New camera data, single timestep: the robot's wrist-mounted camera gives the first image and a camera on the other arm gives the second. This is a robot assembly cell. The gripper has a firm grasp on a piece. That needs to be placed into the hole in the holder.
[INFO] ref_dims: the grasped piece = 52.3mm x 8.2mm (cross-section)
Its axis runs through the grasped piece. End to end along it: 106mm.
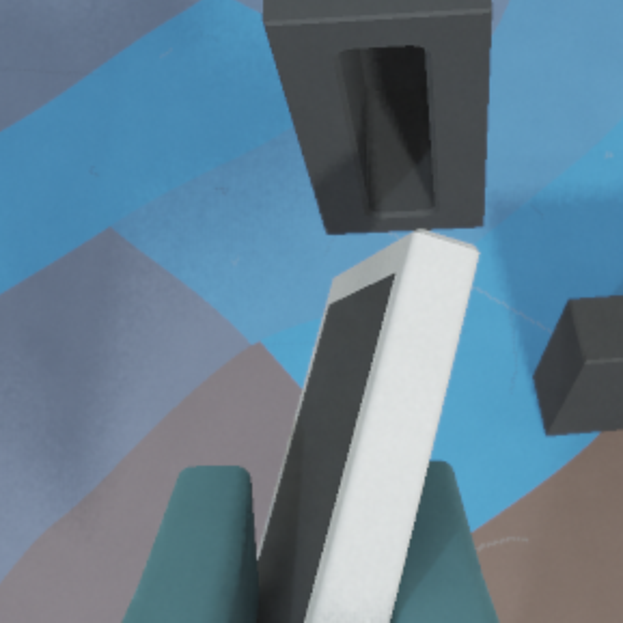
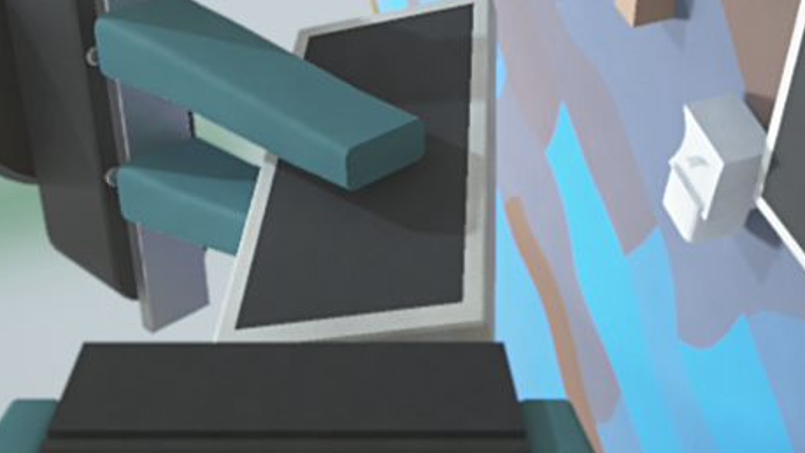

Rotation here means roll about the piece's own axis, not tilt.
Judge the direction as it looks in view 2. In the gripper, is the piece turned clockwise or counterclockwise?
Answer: Counterclockwise
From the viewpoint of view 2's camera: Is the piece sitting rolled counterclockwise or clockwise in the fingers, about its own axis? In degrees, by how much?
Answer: Counterclockwise, 13 degrees
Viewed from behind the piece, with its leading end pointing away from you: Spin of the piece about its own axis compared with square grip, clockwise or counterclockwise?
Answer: Clockwise
